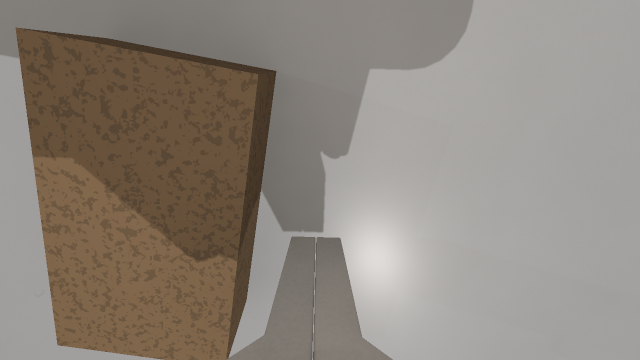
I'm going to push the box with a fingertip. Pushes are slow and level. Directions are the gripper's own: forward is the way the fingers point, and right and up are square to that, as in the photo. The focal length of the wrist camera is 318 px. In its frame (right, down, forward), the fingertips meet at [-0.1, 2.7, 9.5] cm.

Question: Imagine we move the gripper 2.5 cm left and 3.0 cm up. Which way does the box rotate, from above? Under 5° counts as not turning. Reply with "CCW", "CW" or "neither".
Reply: CCW

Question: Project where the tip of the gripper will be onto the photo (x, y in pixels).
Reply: [222, 171]
